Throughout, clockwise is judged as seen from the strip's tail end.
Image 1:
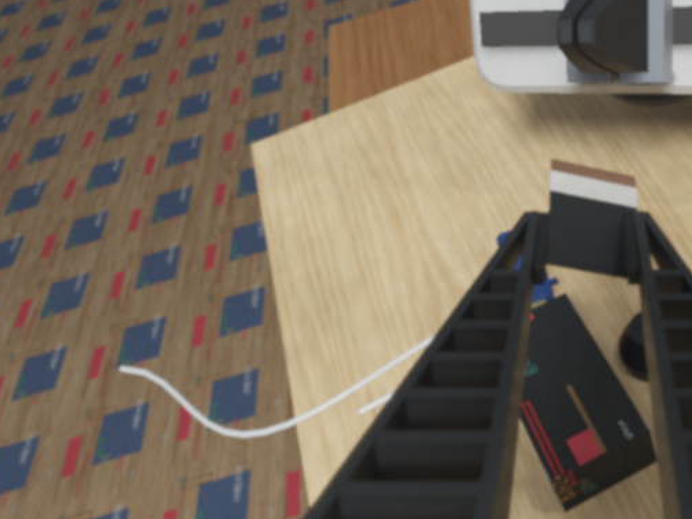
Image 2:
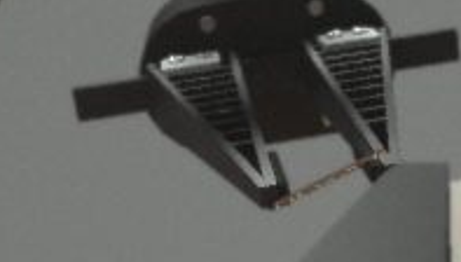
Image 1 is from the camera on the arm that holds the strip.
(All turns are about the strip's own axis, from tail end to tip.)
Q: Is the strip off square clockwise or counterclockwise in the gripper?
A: Clockwise
